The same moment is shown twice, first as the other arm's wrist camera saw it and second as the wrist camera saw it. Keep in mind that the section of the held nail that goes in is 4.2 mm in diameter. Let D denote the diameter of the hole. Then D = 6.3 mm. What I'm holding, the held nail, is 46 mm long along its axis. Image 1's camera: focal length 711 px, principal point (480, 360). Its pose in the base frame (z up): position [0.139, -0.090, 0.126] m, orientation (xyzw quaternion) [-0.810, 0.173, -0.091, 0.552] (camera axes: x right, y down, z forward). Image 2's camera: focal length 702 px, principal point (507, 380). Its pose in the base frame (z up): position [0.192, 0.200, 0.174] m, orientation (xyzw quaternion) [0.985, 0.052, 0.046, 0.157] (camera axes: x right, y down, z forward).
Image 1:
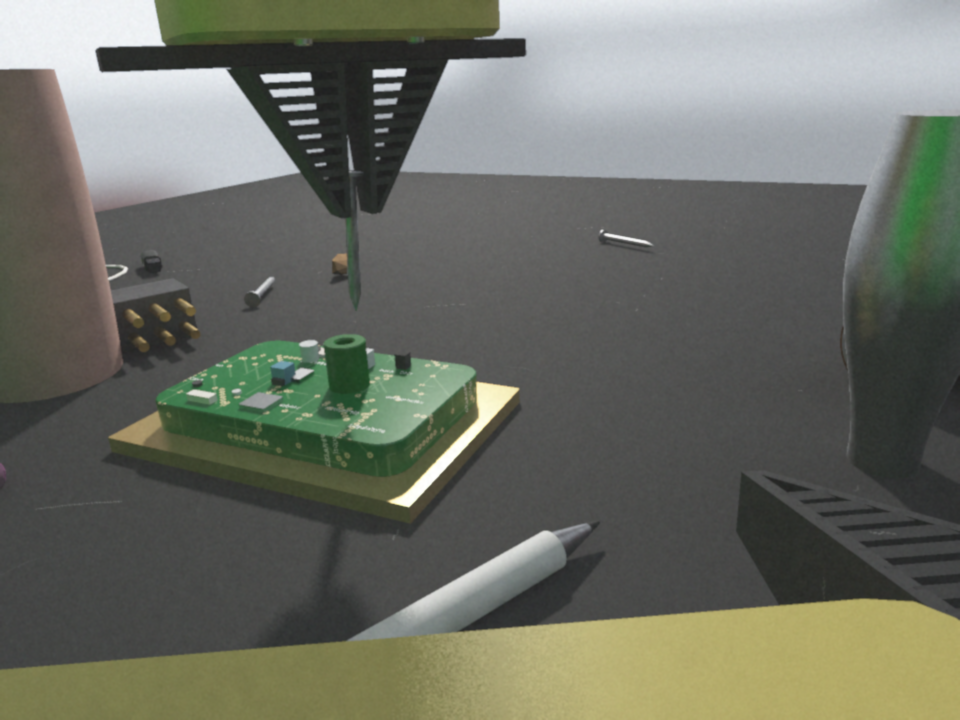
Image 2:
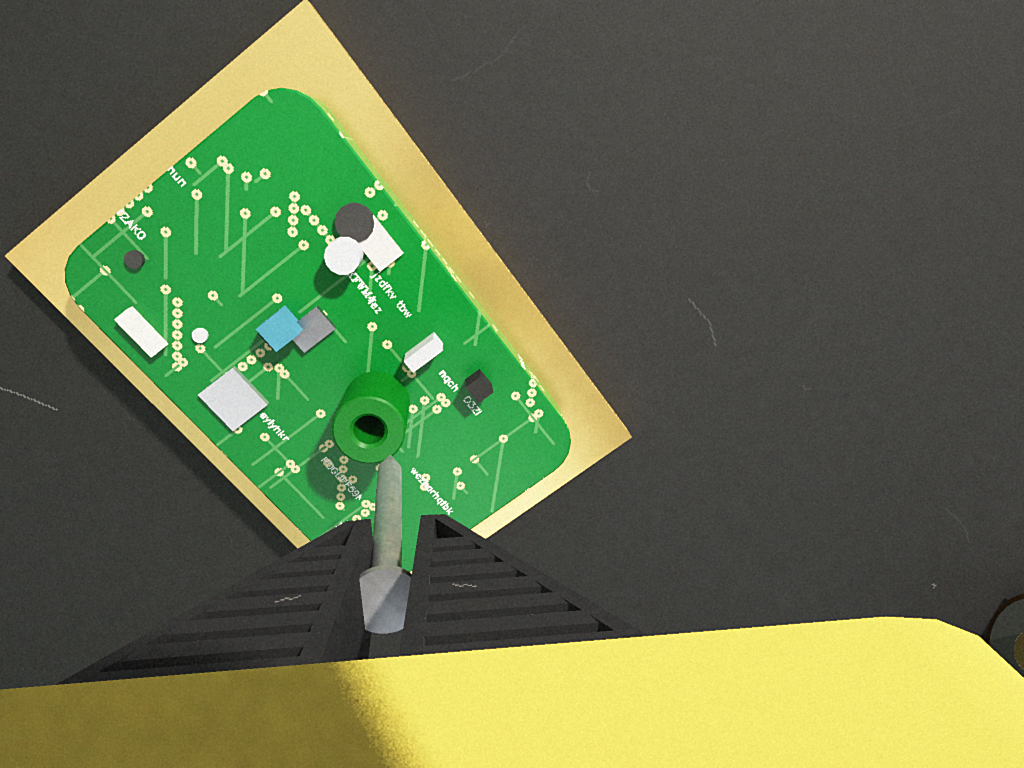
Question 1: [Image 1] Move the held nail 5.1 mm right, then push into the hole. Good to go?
No. That move goes the wrong way. Tilt the held nail's rear end 3 deg left and 2 deg closer to the camera, pivoting on its tip. Shift the held nail 5.1 mm left. Then push it straight in.
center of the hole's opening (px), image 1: (344, 341)
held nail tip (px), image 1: (355, 310)
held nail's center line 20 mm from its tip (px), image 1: (352, 253)
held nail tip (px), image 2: (390, 456)
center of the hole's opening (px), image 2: (368, 431)
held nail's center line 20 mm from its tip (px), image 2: (388, 505)
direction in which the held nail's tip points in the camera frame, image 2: [-0.14, -0.29, 0.95]
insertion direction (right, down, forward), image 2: [-0.07, -0.32, 0.95]
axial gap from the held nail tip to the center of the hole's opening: 10.3 mm
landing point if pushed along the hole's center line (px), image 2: (394, 435)
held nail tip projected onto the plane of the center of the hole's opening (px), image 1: (359, 338)
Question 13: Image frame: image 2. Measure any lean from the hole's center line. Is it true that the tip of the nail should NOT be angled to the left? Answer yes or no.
yes
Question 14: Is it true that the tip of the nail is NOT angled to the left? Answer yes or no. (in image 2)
no
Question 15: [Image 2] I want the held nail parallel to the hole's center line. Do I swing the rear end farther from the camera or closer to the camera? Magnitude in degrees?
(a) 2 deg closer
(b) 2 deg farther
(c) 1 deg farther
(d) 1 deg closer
b
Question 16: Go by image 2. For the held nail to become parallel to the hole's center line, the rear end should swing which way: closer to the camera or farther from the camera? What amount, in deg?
2 deg farther
